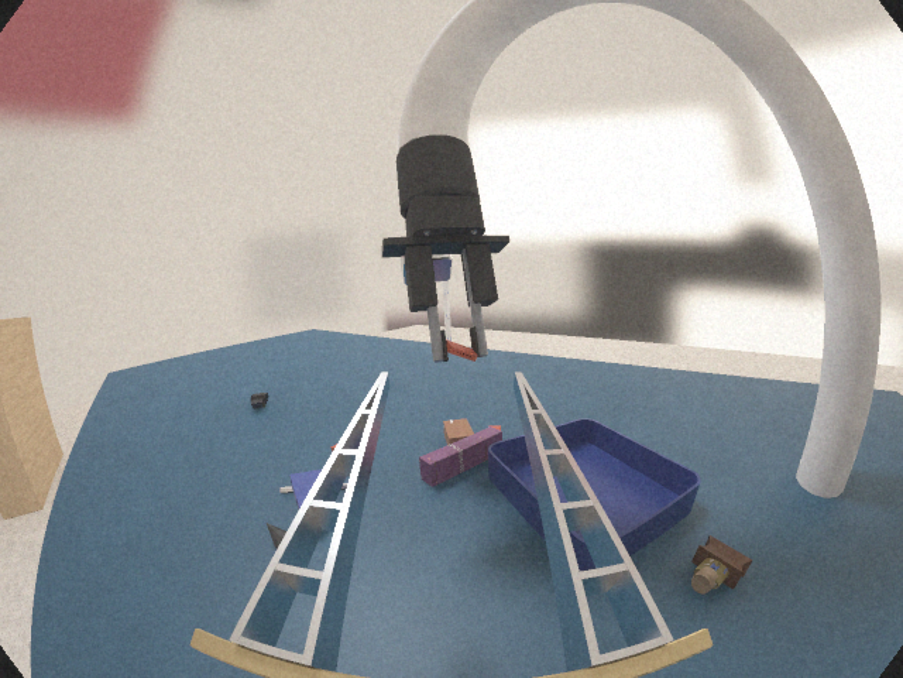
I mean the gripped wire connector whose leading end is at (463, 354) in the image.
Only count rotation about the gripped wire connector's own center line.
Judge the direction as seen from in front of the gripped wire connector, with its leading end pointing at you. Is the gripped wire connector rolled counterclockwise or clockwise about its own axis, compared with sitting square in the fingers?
clockwise
